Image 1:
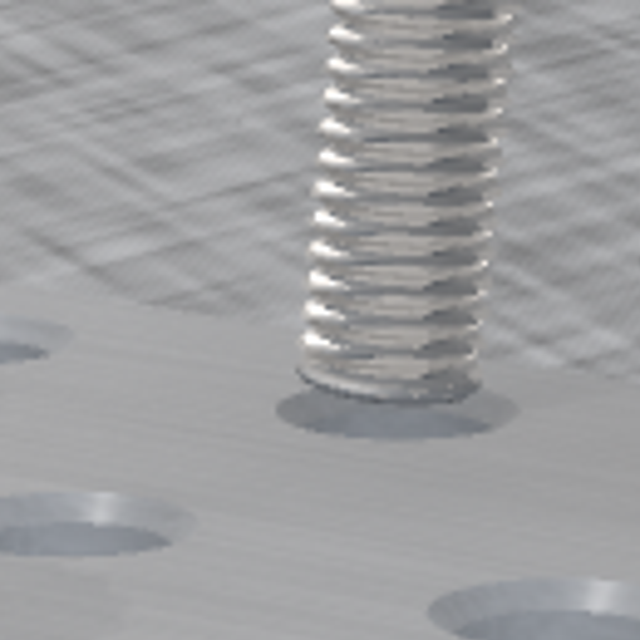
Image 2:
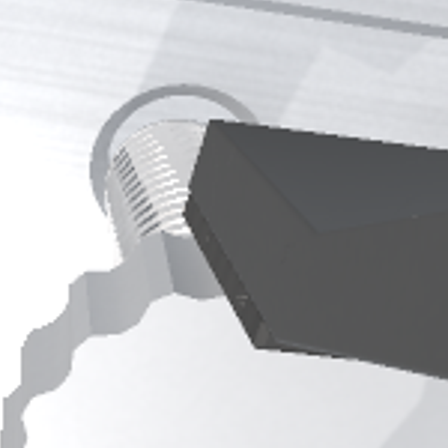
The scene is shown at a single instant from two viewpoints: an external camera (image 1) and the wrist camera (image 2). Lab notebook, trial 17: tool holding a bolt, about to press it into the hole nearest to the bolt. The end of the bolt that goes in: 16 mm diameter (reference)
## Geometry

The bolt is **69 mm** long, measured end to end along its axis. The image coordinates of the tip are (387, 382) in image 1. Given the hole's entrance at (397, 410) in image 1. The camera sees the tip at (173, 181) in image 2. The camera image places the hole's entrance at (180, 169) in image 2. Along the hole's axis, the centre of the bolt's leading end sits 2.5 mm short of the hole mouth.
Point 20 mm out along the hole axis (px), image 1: (401, 172)
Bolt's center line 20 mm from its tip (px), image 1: (411, 145)
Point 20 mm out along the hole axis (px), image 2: (181, 240)
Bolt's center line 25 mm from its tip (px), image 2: (196, 271)
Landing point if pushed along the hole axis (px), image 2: (173, 173)
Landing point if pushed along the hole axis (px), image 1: (387, 410)
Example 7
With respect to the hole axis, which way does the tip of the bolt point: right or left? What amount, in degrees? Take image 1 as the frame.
5° left
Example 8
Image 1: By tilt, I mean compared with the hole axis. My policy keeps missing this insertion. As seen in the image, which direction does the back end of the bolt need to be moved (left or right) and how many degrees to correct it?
Left, 5 degrees
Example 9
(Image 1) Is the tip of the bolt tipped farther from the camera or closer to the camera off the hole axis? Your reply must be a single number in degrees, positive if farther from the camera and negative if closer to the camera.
+1
